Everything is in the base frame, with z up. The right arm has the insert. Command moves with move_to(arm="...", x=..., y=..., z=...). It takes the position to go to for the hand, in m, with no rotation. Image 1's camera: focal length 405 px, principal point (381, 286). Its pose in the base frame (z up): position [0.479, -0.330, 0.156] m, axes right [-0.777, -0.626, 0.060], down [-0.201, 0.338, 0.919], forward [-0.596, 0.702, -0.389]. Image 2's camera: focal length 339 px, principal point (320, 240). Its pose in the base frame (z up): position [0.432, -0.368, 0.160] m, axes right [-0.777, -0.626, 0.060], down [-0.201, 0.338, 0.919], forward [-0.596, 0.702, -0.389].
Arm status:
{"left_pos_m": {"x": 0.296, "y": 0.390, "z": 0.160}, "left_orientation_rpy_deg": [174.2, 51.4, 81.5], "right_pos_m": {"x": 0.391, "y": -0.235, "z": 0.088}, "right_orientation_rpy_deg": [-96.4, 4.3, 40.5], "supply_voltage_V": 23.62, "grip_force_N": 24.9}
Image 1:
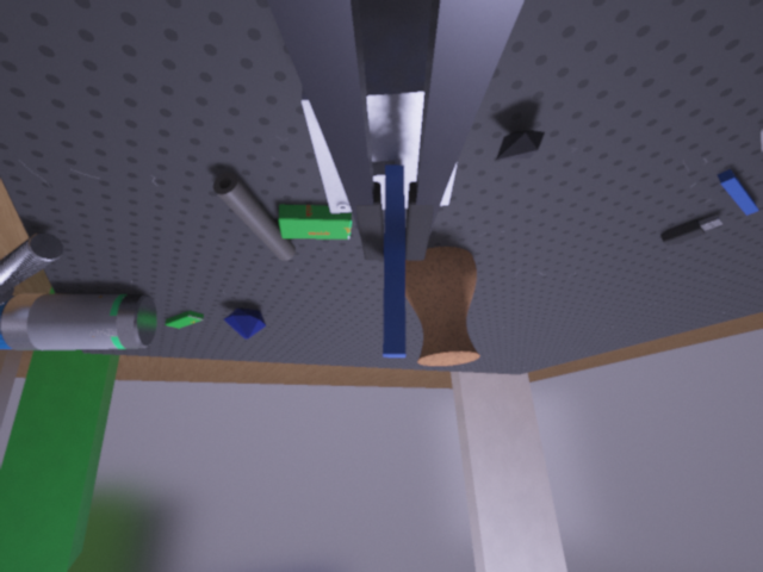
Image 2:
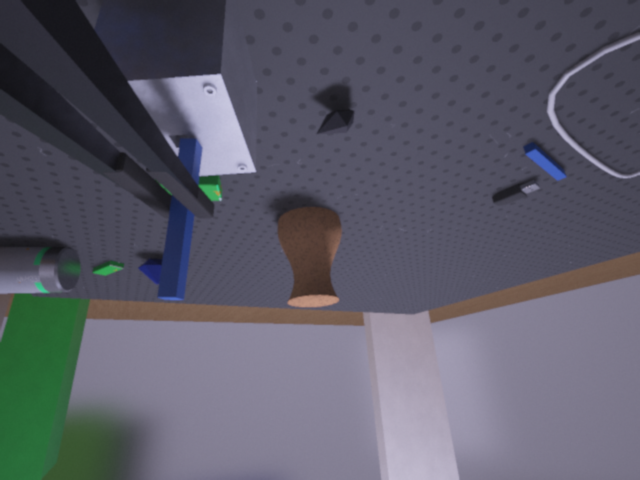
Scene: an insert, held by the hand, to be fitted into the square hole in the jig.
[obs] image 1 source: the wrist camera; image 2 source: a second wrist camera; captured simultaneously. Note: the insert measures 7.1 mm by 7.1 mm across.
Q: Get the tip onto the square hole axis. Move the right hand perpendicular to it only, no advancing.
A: move_to(arm="right", x=0.395, y=-0.233, z=0.088)
